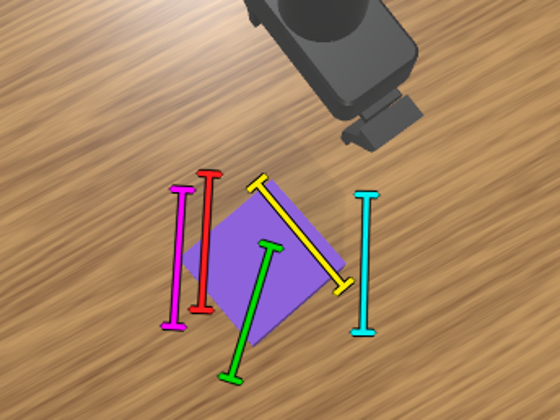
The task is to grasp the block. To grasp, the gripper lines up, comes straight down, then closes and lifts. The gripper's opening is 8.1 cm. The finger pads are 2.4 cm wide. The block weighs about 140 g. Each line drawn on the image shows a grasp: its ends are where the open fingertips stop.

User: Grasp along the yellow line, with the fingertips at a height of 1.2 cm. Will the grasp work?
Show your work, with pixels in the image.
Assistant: Open fingertips: (257, 183) and (343, 286)
Way in: clear.
The fingers overlap it by 2.2 cm from their tips.
Width at the pads: 6.4 cm
Once gripped, the pads press on it head-on.
Weight: about 140 g
Center of mass: (262, 264), 3.0 cm horizontally from the middle of where it's gripped
The pads can hold that.
Answer: Yes.
